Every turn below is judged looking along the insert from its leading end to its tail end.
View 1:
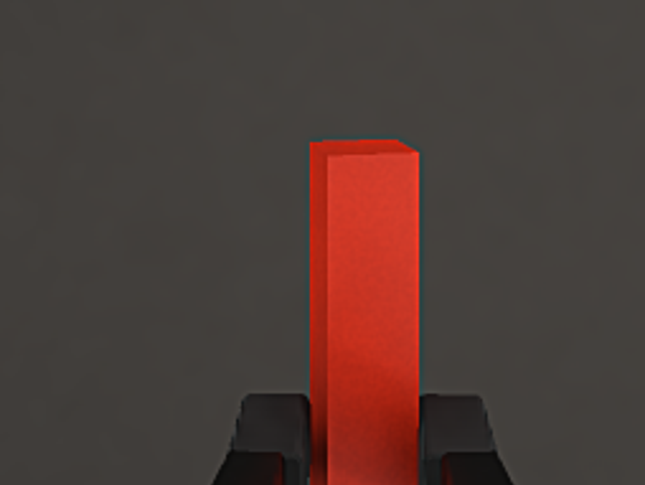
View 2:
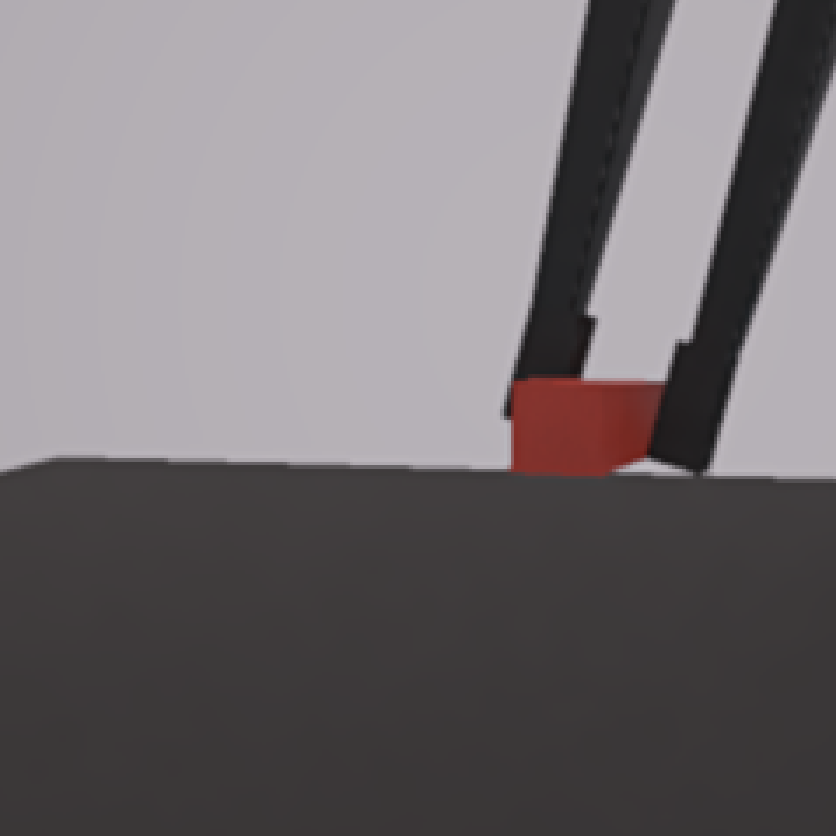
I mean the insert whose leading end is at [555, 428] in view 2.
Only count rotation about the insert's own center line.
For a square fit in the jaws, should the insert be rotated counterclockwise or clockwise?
Clockwise
